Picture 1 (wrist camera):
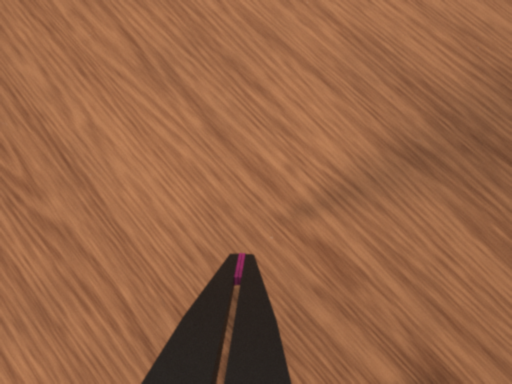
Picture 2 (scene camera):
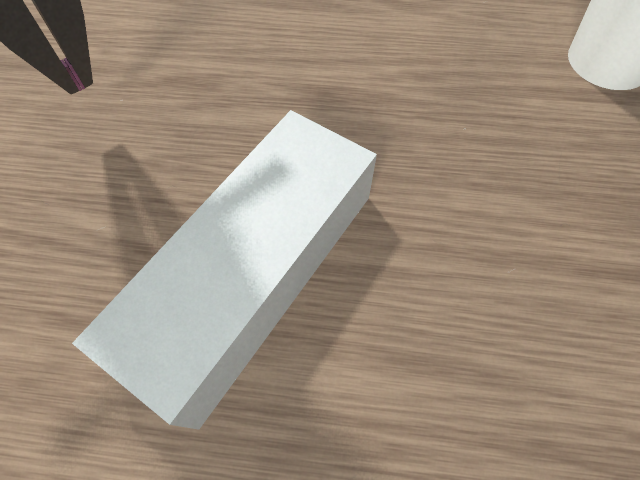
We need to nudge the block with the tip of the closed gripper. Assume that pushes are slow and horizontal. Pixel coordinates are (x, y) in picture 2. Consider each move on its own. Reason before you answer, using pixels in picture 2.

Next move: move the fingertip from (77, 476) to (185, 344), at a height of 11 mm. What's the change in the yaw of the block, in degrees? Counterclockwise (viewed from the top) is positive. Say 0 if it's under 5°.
Center of mass: (248, 257)
The line of the push goes through the center of mass.
That leaves almost no lever to turn it.
Answer: 0

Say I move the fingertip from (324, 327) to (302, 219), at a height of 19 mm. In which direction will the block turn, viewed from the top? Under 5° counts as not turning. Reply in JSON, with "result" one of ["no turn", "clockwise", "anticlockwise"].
Center of mass: (248, 257)
Looking along the push, its line passes 27 mm right of the center of mass.
Pushing on the right turns it counterclockwise.
Answer: {"result": "anticlockwise"}

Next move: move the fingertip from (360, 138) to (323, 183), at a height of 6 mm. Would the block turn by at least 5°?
Center of mass: (248, 257)
Looking along the push, its line passes 1 mm left of the center of mass.
That leaves almost no lever to turn it.
Answer: No.
